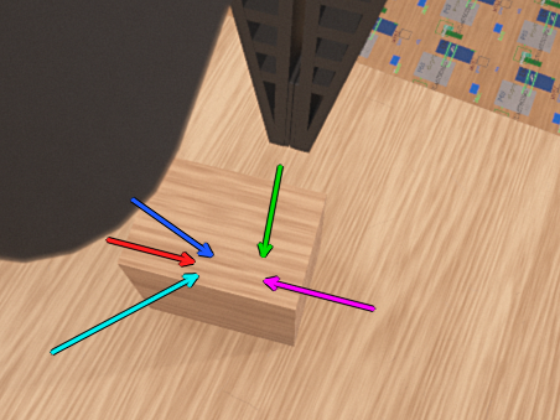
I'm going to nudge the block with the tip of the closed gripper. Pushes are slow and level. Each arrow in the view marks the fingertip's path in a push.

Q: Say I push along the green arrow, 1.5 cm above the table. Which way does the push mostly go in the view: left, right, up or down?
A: down

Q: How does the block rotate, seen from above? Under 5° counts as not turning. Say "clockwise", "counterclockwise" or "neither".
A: clockwise
